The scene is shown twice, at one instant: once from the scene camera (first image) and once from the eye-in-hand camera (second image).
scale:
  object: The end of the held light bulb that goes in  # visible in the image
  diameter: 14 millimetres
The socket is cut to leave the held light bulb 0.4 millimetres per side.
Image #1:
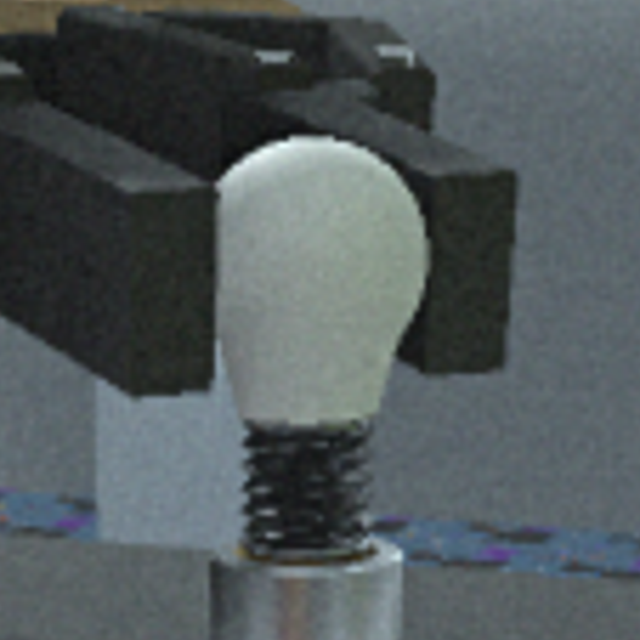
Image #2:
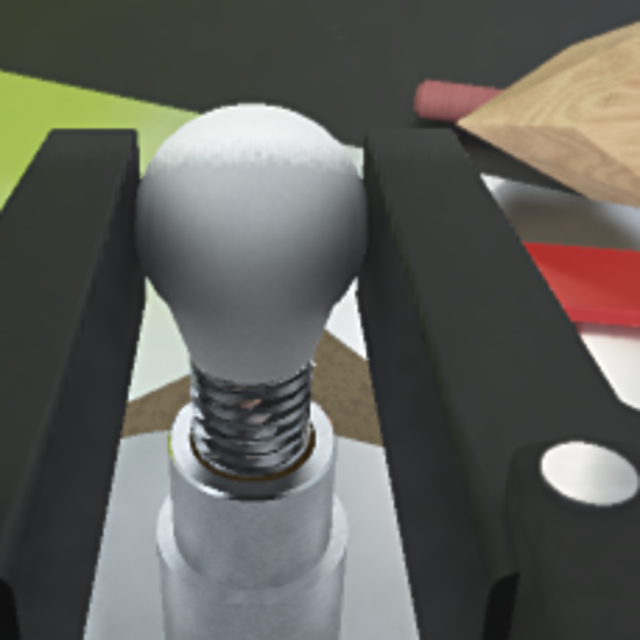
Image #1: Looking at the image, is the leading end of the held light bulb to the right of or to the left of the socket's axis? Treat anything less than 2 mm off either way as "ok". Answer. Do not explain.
ok
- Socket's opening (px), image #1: [306, 550]
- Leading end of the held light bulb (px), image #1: [306, 548]
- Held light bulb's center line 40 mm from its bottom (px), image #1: [309, 147]
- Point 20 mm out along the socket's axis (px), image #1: [308, 354]
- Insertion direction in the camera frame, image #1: [0.03, 0.93, 0.36]
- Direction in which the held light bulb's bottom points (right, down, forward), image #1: [0.03, 0.93, 0.36]
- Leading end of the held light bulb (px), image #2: [251, 437]
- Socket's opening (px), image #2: [252, 435]
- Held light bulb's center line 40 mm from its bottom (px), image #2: [251, 124]
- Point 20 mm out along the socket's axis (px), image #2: [252, 296]
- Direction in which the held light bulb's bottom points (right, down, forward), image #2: [0.00, 0.84, 0.54]
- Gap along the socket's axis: 0.2 mm
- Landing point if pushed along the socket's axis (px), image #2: [251, 438]
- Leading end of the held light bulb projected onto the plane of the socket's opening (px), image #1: [306, 550]
